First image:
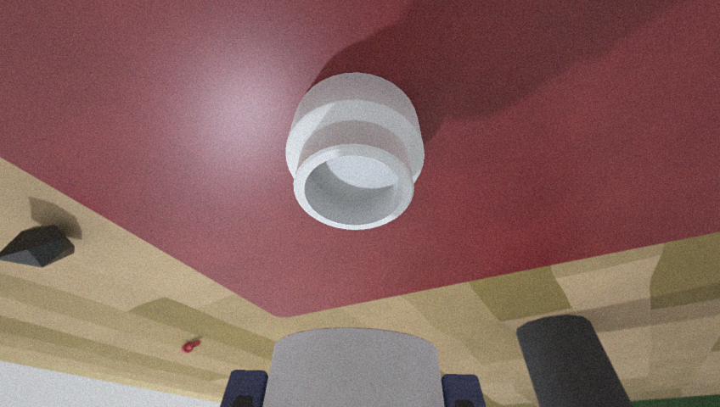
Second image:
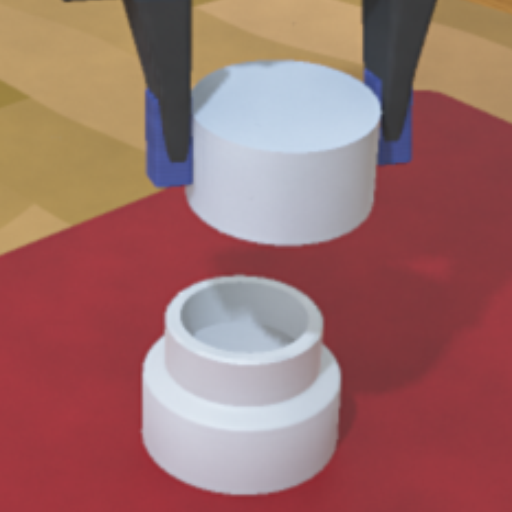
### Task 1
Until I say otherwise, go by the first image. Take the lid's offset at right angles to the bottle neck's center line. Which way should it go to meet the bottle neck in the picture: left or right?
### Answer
Left
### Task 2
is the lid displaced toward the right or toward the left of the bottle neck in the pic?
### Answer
toward the right
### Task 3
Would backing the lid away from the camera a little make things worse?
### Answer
Yes
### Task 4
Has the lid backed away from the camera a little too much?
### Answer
Yes
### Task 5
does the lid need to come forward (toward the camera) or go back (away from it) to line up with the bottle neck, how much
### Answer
forward, 19 mm
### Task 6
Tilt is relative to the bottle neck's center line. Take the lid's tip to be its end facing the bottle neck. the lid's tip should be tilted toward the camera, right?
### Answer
no
